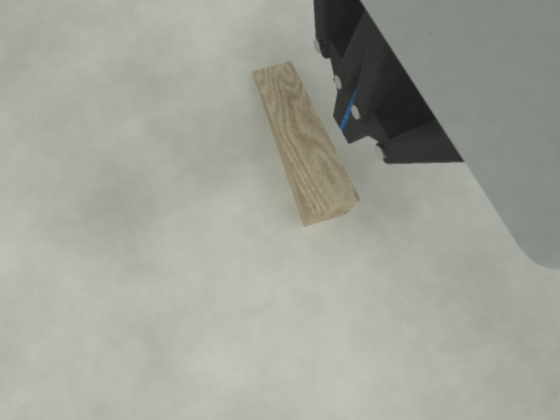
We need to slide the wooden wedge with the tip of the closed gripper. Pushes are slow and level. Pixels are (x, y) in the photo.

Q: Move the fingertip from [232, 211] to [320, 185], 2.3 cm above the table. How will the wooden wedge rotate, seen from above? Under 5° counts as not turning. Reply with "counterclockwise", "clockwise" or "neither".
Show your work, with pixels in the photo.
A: In the photo, it goes mostly right.
The center of mass is at [306, 154]. Projected to the push's height, it's at [308, 144].
The push's line passes below the center of mass.
Pushing right, below the center of mass, turns it counterclockwise.
Answer: counterclockwise
